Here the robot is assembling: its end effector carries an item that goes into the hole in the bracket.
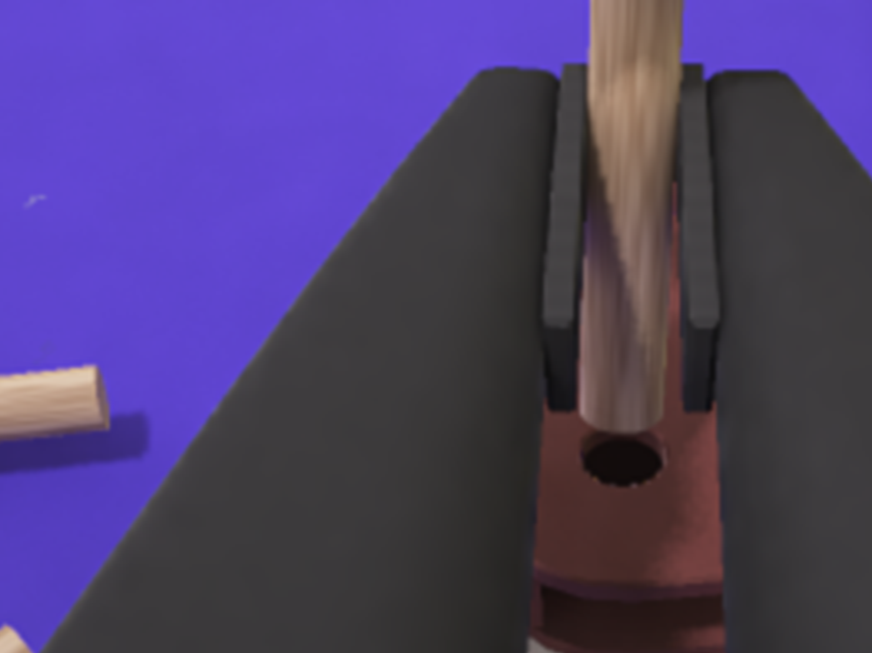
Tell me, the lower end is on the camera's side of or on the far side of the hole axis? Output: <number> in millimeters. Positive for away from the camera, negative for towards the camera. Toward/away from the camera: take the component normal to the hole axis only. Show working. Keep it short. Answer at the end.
Lower end at (621, 410), hole at (623, 452)
Gap along the axis ≈ 7.9 mm
Pushed straight in, it lands at (620, 467)
Its miss has a component of 15.3 px towards the camera
Scale that way ≈ 8.34 px/mm
Offset = 15.3 / 8.34 = 1.8 mm
Answer: -1.8
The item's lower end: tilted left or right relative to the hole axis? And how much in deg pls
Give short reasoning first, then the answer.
Lower end at (621, 410)
30 mm back along its center line: (634, 82)
If it were straight, that would be at (625, 129)
The difference has a component of 8.5 px right
At about 13.54 px/mm, that's 8.5 / 13.54 = 0.6 mm
Its rear end leans asin(0.6 / 30) = 1° that way, so its lower end points left
Answer: Left, 1 degree
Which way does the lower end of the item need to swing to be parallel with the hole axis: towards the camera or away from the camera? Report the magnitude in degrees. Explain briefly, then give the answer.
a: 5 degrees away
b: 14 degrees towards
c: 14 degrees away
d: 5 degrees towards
Lower end at (621, 410)
30 mm back along its center line: (634, 82)
If it were straight, that would be at (625, 129)
The difference has a component of 57.1 px away from the camera
At about 7.66 px/mm, that's 57.1 / 7.66 = 7.5 mm
Its rear end leans asin(7.5 / 30) = 14° that way, so its lower end points towards the camera
Answer: c
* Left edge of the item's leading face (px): (580, 408)
